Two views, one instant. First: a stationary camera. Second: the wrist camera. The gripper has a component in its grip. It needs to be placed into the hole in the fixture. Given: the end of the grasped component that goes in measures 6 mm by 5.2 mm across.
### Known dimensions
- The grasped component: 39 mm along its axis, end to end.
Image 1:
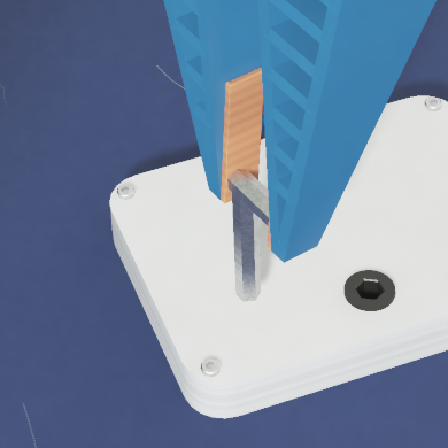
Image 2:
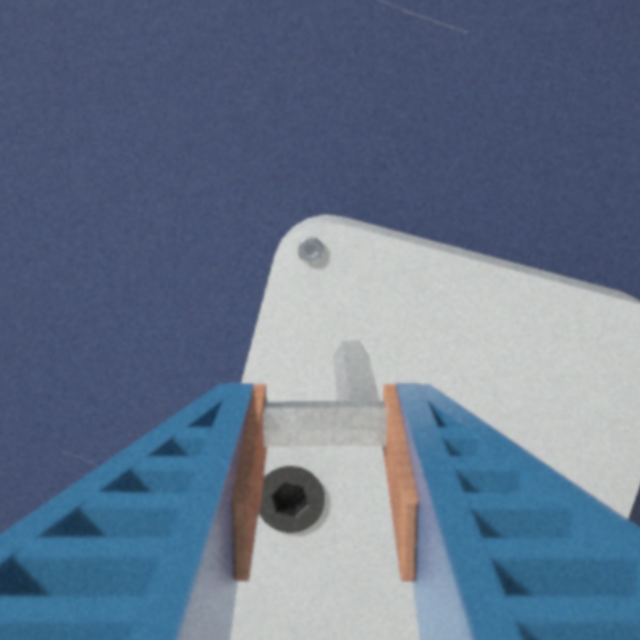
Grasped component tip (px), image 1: [248, 293]
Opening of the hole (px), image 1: [369, 289]
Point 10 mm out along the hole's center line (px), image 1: [370, 260]
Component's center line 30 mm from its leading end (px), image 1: [245, 205]
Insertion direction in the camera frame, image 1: [0.06, 0.77, 0.63]
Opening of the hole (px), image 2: [290, 500]
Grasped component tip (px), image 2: [351, 355]
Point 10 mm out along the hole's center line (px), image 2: [289, 523]
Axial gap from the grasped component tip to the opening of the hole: 8.4 mm
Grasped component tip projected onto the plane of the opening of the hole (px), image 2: [349, 343]
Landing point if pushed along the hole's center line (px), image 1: [249, 317]
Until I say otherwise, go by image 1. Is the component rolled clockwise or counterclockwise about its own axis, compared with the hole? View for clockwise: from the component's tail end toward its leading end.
Counterclockwise
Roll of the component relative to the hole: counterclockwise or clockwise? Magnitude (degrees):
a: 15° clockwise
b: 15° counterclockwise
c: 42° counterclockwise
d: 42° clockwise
b
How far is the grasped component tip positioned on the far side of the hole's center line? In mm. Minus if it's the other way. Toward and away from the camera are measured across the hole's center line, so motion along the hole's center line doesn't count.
-9.6
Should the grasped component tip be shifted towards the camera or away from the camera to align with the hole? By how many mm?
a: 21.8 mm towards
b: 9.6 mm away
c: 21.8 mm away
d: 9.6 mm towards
b
